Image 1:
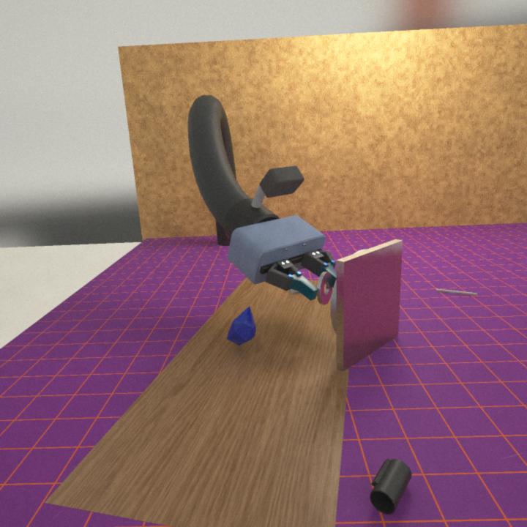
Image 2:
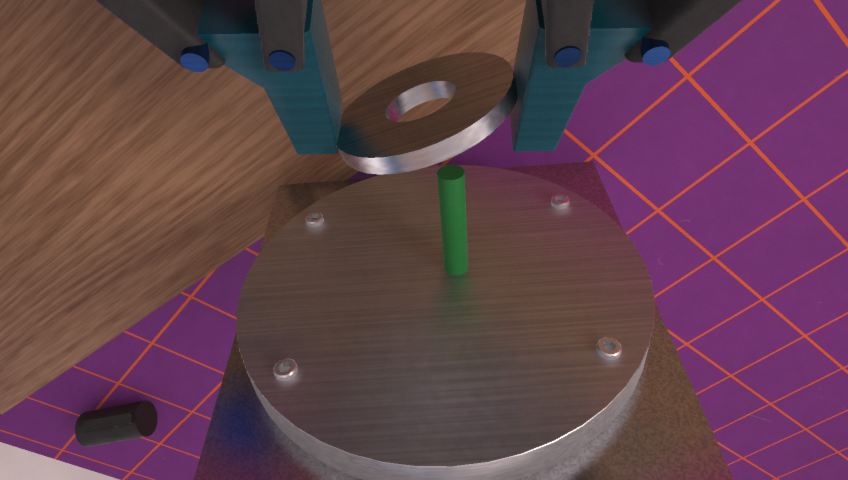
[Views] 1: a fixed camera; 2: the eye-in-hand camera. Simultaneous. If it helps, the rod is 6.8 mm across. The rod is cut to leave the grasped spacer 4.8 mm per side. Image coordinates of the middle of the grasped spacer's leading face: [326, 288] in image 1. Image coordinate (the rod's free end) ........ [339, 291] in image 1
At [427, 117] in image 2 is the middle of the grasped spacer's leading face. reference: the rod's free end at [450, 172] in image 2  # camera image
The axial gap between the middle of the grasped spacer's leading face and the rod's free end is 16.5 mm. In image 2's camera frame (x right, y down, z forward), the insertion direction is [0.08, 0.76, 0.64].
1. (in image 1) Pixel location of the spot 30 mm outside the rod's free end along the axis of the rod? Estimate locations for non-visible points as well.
[320, 286]
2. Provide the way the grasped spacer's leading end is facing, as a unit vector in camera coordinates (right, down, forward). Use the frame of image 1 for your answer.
[0.86, 0.08, -0.51]
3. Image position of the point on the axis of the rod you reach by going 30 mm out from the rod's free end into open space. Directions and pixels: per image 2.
[444, 54]
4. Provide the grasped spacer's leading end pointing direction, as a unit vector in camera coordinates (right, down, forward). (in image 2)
[0.34, 0.73, 0.59]
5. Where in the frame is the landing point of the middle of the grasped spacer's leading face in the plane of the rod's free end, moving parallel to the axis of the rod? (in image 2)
[431, 178]
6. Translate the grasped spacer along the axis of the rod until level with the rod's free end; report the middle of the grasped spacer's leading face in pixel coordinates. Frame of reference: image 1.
[337, 291]
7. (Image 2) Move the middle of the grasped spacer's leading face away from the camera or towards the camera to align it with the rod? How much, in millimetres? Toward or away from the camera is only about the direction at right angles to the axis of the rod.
Away, 2 mm
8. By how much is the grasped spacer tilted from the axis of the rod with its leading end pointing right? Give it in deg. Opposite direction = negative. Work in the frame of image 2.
+15.7
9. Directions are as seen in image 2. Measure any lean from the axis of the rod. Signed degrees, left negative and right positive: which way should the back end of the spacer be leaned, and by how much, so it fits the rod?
+15.7°
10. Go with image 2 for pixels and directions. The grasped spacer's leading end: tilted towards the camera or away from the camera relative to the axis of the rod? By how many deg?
Towards, 1.4°
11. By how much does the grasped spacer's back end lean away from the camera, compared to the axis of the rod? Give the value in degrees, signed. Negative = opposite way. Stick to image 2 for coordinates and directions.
+1.4
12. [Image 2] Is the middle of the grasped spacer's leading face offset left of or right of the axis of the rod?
Left
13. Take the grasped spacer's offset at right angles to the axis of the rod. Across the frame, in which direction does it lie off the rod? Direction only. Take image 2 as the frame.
left
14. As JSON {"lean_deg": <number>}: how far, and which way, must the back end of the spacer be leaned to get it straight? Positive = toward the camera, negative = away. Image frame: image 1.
{"lean_deg": -13.8}
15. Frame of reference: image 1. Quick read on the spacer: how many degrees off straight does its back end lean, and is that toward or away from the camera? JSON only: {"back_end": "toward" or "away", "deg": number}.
{"back_end": "toward", "deg": 13.8}
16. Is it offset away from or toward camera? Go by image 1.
Toward
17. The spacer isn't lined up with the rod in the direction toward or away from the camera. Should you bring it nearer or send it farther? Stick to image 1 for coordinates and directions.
Farther
